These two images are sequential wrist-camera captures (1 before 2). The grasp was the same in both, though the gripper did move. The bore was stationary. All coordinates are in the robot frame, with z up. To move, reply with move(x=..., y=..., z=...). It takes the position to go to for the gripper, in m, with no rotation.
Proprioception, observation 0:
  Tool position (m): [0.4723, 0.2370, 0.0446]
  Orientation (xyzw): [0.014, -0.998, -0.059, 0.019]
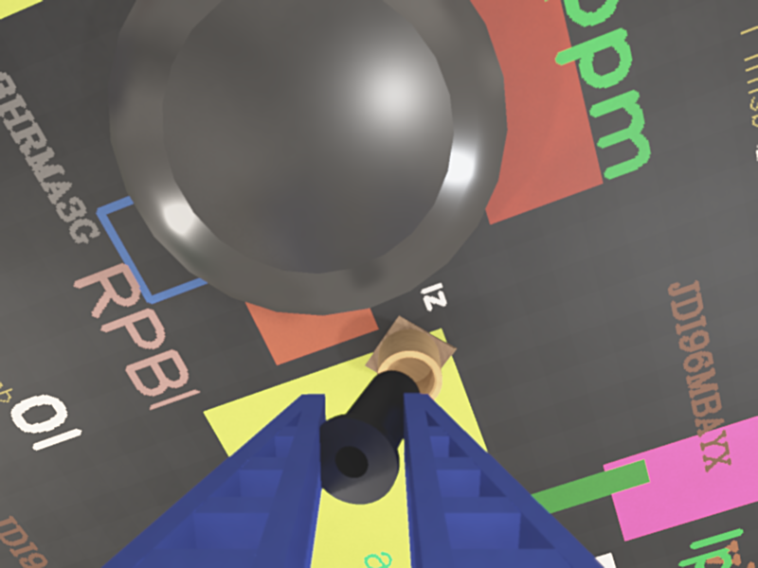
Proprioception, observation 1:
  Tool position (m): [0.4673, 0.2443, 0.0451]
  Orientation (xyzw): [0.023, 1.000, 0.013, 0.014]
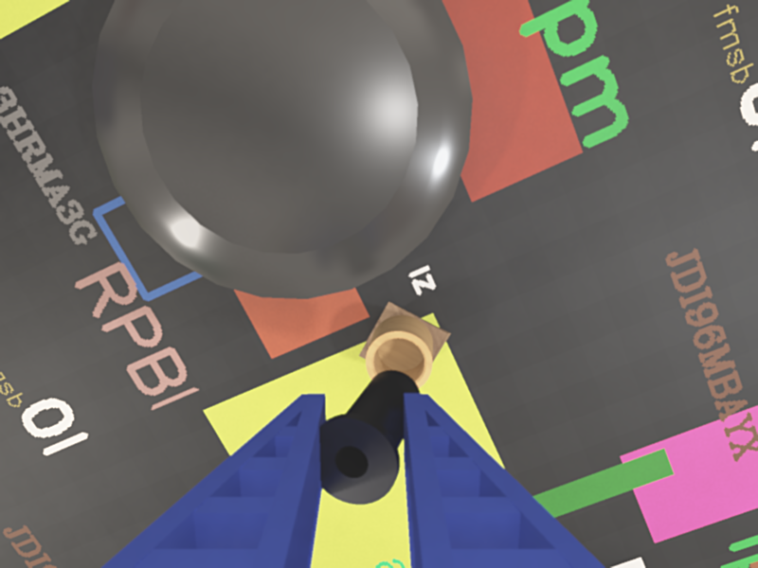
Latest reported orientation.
[0.023, 1.000, 0.013, 0.014]
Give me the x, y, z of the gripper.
[0.4673, 0.2443, 0.0451]
